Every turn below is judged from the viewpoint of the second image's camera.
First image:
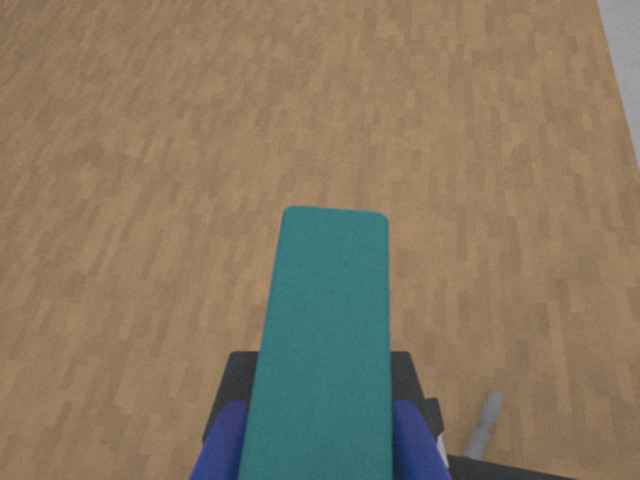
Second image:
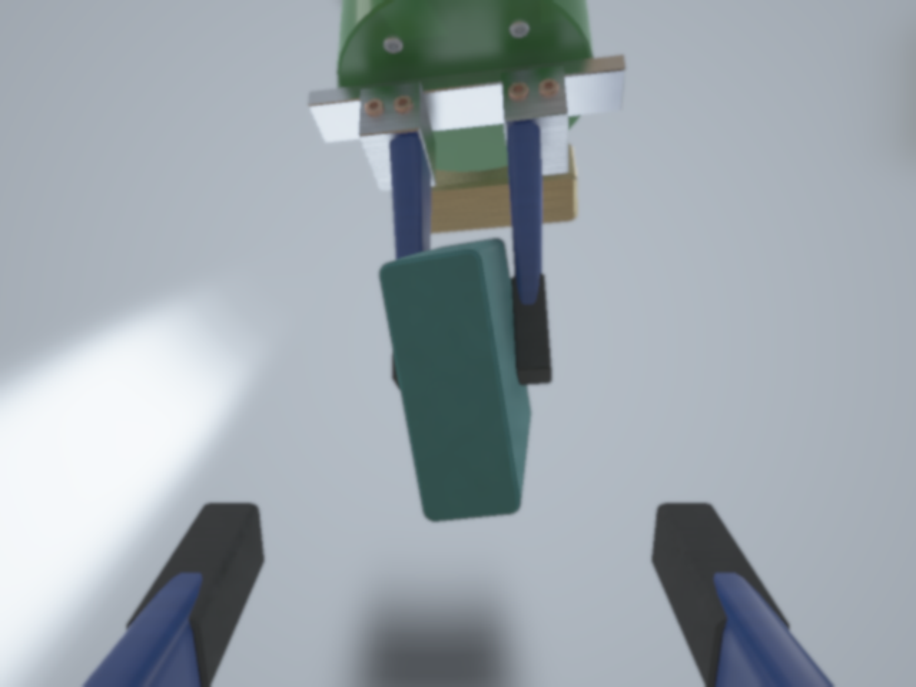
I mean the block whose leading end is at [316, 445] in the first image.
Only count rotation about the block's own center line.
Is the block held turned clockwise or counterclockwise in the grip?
Counterclockwise
